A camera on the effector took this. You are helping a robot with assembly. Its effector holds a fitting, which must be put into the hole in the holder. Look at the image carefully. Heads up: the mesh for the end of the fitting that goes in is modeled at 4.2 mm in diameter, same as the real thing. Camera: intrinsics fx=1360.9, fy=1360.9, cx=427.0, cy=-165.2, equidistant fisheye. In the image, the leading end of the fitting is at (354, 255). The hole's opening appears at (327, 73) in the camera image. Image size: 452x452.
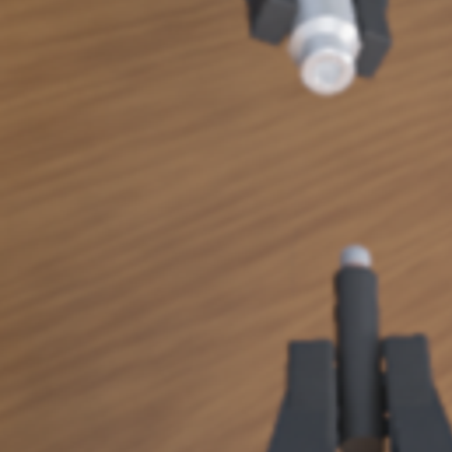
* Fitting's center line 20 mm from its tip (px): (358, 360)
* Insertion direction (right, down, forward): [-0.14, -0.41, 0.90]
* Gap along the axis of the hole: 39 mm
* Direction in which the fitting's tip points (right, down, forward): [-0.07, -0.45, 0.89]
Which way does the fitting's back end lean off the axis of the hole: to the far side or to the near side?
Far side
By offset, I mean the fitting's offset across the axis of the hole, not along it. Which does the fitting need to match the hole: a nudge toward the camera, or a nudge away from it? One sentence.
It needs a nudge toward the camera.
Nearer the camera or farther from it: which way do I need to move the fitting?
Nearer the camera.
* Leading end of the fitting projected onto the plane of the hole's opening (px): (330, 98)
